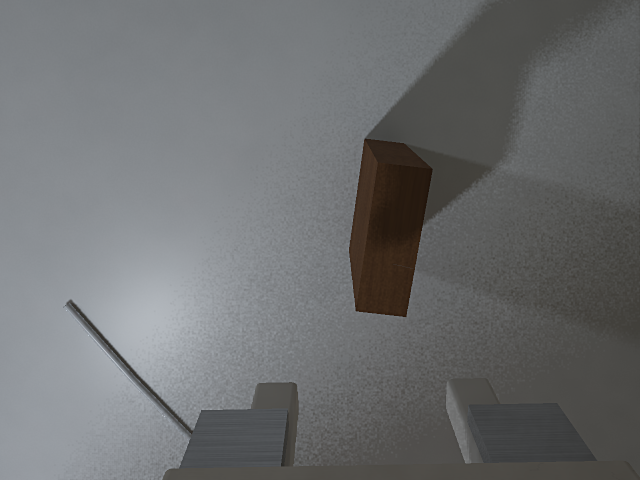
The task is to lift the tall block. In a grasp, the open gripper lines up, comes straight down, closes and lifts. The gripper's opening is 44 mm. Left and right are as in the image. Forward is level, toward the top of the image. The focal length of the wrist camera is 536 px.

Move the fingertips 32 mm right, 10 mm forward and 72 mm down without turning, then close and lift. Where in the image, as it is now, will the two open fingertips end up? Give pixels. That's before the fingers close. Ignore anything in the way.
(383, 278) and (488, 275)

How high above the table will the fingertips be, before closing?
53 mm

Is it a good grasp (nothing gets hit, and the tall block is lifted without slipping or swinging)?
No.
